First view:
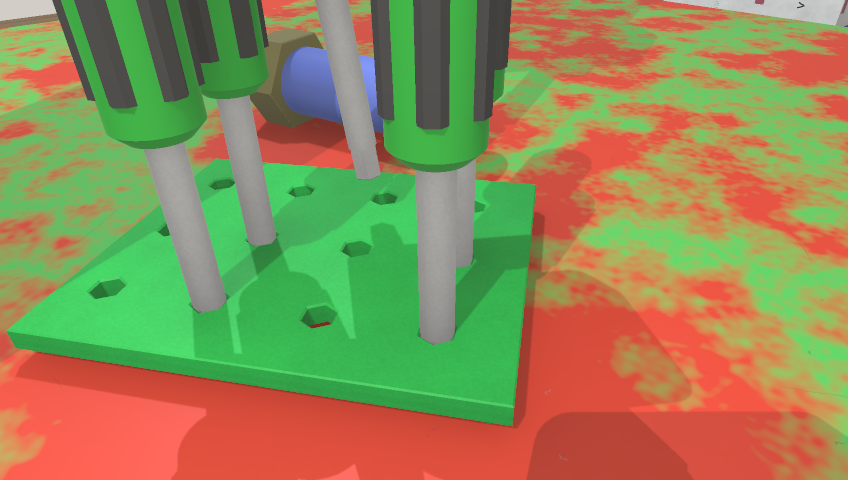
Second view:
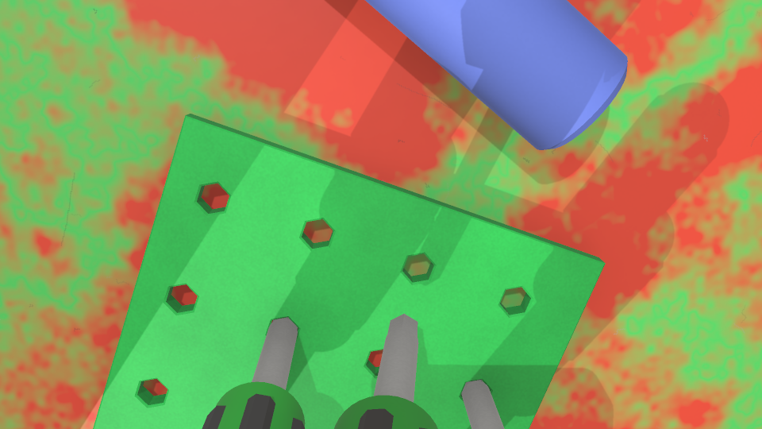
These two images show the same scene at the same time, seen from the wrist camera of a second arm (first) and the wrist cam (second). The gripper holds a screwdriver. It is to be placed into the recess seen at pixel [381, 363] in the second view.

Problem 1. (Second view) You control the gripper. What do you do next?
Swing the screwdriver's tail end 7° right and 3° farther from the camera, pivoting on its tip. Twist it 19° clockwise, as seen from its tail end. Move the screwdriver 7.4 mm left and 16.6 mm farther from the camera. Then guide it straight in.
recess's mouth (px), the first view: [356, 247]
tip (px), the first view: [368, 175]
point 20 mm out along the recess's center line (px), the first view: [350, 186]
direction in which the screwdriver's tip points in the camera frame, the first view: [0.14, 0.84, 0.53]
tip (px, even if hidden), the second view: [403, 327]
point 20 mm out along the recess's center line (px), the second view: [383, 398]
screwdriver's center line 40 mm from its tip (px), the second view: [393, 399]
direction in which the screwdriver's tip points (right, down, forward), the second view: [0.09, -0.20, 0.98]
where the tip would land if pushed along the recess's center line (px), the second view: [400, 307]
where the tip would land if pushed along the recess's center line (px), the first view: [372, 216]
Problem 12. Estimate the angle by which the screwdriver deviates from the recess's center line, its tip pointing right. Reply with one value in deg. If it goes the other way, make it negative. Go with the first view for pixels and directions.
7
